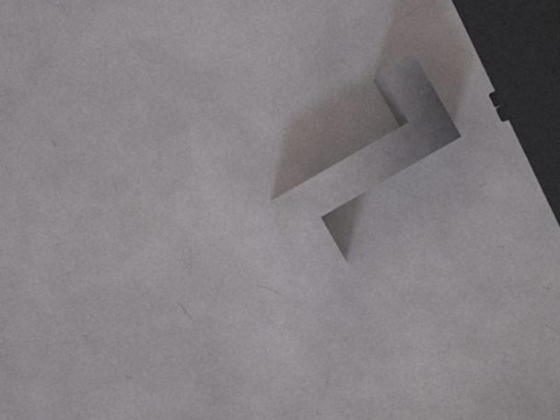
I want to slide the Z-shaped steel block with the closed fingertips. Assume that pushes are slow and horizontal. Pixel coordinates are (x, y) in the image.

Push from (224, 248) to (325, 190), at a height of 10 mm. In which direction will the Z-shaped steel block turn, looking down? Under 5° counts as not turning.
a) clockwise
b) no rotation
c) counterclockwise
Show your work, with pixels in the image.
In the image, it goes mostly right.
The center of mass is at (362, 170).
The push's line passes through the center of mass.
Pushing right, through the center of mass, slides it with almost no turn.
Answer: b
